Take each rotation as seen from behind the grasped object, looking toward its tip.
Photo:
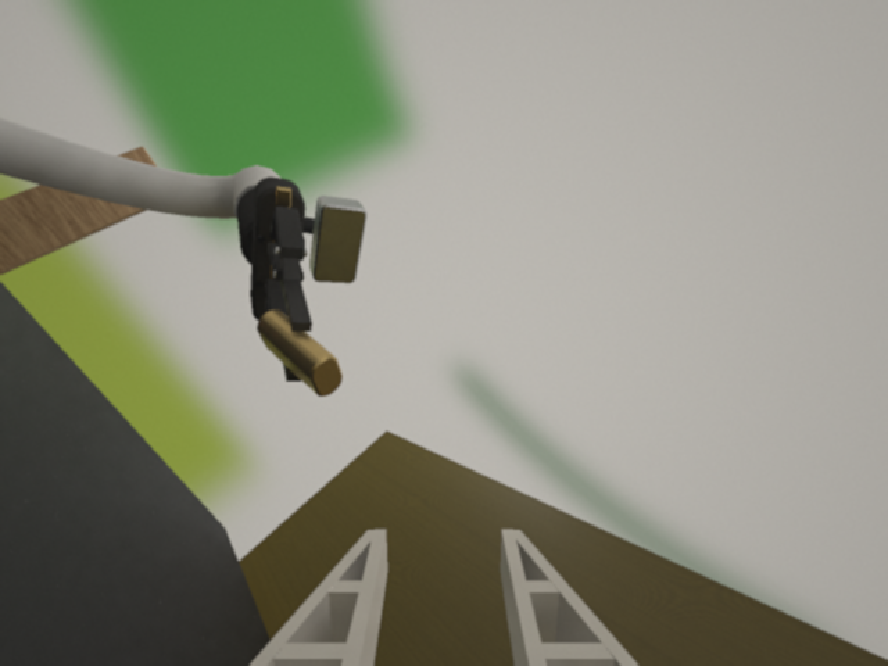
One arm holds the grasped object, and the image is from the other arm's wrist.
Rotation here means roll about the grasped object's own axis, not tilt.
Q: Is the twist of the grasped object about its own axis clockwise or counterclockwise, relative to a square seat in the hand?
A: Clockwise
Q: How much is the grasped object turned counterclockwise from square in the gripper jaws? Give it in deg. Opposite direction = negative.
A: -24.7
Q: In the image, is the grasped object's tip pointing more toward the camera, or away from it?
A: Toward
